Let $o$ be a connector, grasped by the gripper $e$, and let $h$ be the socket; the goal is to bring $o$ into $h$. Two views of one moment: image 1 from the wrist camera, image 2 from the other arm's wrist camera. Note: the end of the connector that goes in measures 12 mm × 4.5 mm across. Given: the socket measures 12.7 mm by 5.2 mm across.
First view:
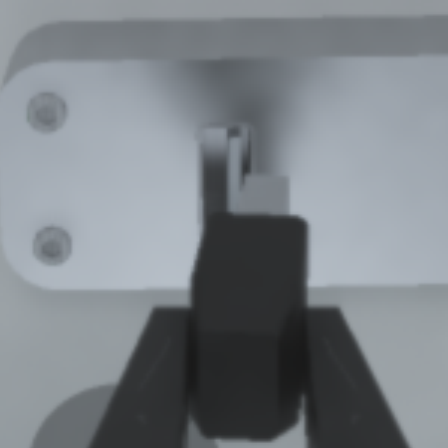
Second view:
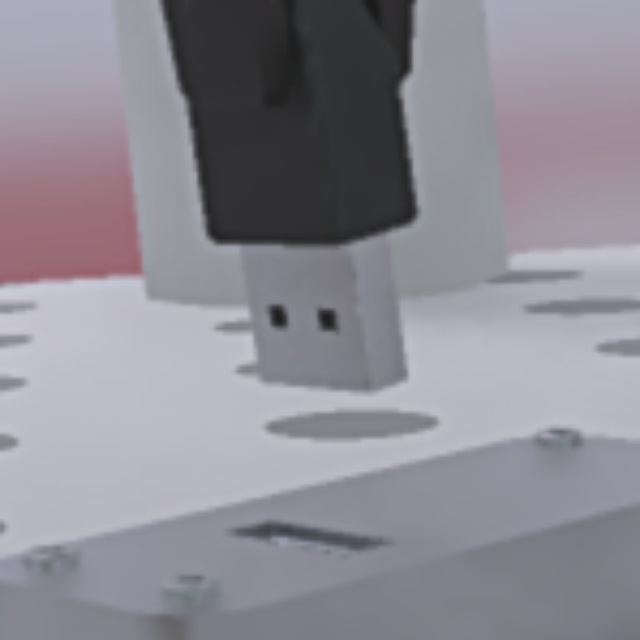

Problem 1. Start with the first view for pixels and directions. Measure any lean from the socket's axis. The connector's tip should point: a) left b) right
a
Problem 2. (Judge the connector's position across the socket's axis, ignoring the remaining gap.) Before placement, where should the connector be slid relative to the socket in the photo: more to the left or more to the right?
It should be slid more to the left.
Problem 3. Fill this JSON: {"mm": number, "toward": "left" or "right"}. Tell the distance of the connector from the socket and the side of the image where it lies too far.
{"mm": 4, "toward": "right"}
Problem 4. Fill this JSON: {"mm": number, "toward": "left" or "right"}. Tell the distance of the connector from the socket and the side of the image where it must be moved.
{"mm": 4, "toward": "left"}
